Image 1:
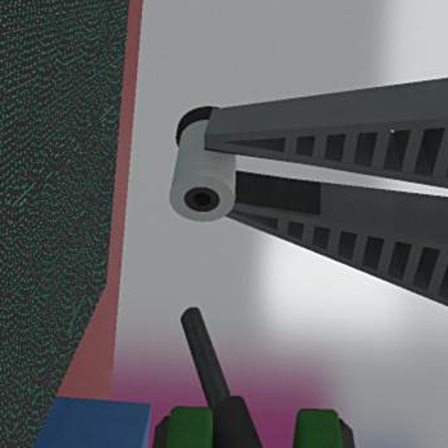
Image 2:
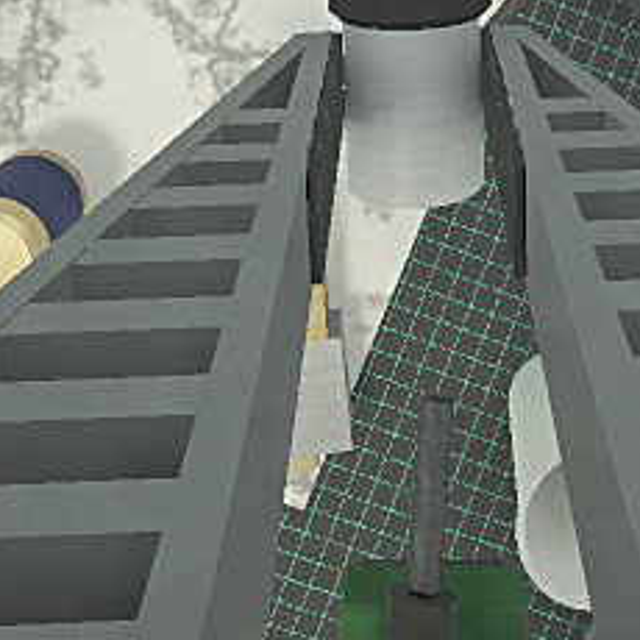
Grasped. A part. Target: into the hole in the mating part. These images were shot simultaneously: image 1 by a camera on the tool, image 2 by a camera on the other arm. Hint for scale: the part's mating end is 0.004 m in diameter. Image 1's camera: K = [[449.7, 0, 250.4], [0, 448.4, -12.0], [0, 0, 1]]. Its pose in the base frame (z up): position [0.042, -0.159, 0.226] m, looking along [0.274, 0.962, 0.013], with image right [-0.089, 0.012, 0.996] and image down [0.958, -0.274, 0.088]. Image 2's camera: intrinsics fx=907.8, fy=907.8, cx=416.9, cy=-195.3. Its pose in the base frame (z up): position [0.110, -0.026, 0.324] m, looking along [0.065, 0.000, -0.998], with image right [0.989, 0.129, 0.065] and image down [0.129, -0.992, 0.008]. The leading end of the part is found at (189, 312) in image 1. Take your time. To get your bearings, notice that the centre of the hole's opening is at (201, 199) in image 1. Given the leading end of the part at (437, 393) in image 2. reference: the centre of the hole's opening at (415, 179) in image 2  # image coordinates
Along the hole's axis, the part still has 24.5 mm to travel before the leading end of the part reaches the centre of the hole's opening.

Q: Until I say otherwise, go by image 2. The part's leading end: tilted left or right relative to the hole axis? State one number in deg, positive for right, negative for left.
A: 7

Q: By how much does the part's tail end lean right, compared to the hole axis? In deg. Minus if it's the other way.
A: -7

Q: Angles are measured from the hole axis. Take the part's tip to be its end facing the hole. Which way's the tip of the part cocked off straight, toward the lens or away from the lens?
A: Away

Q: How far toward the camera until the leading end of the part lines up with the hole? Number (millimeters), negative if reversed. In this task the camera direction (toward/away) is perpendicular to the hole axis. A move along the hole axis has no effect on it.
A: 0.0

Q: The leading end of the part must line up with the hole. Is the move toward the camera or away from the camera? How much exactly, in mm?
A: 0.0 mm

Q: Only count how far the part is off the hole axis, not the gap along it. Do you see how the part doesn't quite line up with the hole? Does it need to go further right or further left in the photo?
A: It needs to go further left.

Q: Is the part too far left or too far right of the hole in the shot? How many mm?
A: Right, 1.7 mm
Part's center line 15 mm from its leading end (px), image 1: (217, 394)
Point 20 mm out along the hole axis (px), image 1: (192, 283)
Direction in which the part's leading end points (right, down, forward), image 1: [-0.43, -0.28, 0.86]
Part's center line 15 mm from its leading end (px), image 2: (425, 558)
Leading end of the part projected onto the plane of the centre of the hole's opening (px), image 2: (430, 178)
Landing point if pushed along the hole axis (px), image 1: (201, 204)

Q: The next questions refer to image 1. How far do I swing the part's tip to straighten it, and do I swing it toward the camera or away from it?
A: 11°, toward the camera

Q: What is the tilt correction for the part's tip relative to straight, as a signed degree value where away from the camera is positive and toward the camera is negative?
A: -11°
